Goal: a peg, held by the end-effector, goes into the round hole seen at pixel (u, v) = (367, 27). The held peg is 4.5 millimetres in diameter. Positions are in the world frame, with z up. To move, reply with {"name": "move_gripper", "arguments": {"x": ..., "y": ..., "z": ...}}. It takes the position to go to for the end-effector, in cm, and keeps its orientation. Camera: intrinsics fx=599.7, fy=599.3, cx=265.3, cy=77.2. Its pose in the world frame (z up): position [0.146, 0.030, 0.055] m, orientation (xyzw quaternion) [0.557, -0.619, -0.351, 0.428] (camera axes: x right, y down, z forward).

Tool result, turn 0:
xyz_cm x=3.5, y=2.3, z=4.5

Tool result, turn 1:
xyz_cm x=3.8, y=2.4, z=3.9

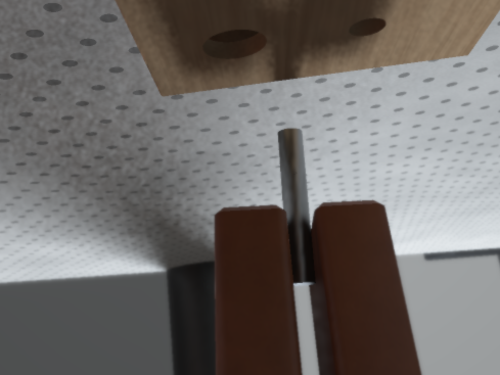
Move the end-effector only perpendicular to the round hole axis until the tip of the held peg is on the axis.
{"name": "move_gripper", "arguments": {"x": 6.5, "y": 1.2, "z": 3.9}}
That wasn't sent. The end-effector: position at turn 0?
x=3.5, y=2.3, z=4.5
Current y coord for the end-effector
2.4 cm
